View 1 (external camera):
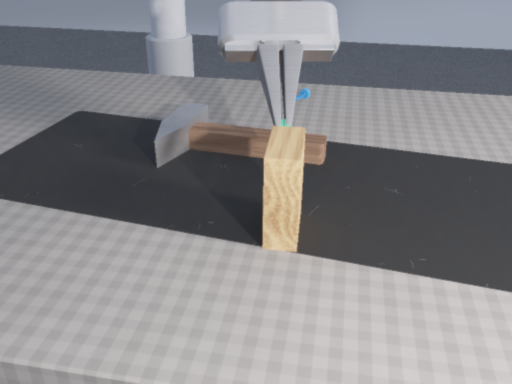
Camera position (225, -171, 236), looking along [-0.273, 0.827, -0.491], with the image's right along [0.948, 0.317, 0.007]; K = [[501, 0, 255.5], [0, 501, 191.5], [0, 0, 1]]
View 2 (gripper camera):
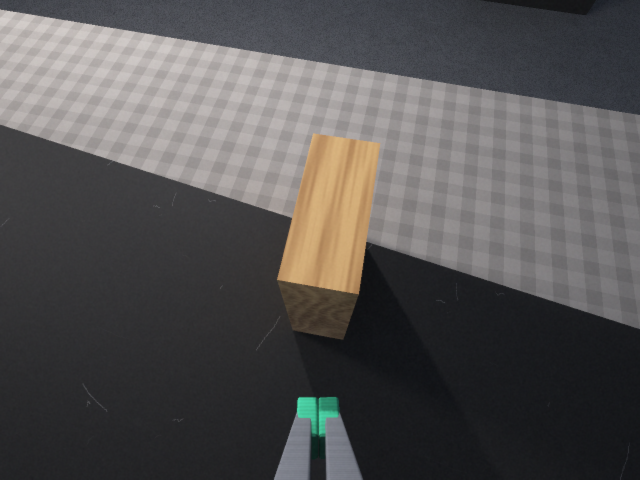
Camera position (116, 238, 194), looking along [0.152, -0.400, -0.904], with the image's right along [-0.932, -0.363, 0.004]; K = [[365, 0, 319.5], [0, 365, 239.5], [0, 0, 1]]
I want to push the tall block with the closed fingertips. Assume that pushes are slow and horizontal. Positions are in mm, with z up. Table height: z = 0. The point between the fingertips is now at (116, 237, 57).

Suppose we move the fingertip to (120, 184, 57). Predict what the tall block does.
It slides, and turns counterclockwise by about 15° (seen from above).
